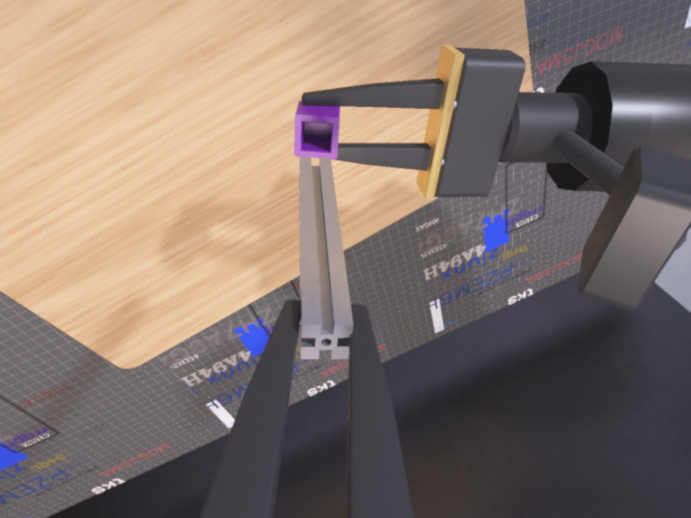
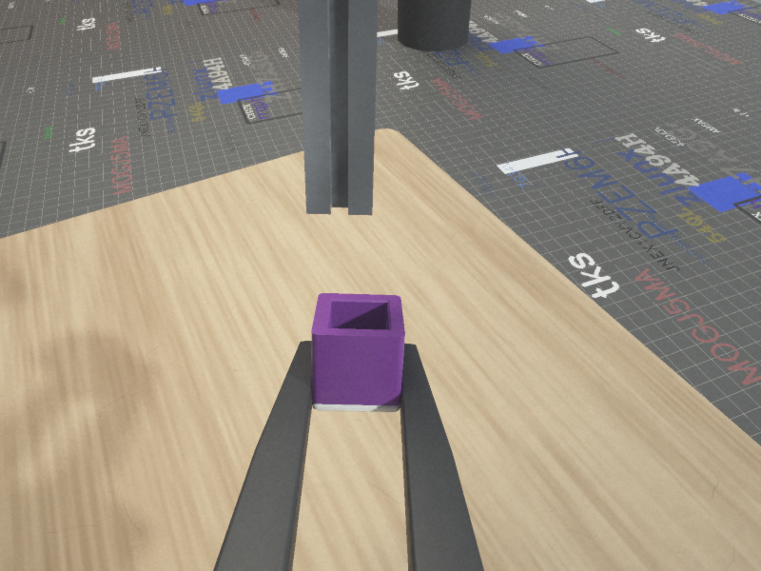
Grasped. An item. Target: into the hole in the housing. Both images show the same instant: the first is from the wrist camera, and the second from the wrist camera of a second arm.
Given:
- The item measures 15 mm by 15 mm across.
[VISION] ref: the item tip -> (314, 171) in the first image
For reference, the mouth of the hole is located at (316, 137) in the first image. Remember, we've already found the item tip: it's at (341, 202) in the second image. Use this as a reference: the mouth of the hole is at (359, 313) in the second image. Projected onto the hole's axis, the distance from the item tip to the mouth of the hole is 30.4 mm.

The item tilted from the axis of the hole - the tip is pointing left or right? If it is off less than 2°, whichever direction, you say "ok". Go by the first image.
Left

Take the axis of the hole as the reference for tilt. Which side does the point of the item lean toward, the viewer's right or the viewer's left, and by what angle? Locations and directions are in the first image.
The viewer's left, 5.0°

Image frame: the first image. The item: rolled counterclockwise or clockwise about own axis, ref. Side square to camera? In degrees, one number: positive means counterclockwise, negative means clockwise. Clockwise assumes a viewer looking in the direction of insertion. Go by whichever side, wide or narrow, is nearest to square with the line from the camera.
-6.0

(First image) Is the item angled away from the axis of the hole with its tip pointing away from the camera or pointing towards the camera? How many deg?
Towards, 0.4°

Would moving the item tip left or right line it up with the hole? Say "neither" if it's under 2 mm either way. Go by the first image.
neither

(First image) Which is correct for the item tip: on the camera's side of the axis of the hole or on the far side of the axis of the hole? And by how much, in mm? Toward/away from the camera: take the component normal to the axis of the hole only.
Far side, 5.0 mm

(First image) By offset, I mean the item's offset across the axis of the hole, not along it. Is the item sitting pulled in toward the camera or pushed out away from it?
Pushed out away from the camera, 5.0 mm.

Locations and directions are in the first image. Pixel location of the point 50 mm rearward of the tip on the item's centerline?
(318, 228)

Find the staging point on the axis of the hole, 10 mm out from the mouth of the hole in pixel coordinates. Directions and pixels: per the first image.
(315, 145)

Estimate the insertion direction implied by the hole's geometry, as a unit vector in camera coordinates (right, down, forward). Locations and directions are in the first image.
[0.00, -0.59, 0.81]

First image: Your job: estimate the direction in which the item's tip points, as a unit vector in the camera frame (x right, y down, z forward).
[-0.08, -0.60, 0.79]

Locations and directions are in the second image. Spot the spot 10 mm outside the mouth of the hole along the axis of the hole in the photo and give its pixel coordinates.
(360, 279)

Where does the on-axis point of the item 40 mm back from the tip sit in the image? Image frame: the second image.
(340, 15)

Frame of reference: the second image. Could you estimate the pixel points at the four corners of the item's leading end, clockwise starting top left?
(312, 190), (372, 192), (372, 215), (306, 213)

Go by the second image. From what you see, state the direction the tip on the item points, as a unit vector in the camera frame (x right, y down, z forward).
[-0.03, 0.86, 0.50]

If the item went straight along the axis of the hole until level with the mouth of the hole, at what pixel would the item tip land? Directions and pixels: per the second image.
(339, 314)

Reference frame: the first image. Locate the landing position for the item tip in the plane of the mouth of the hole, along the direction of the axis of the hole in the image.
(317, 146)

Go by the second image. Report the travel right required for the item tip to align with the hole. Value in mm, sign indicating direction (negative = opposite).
5.1
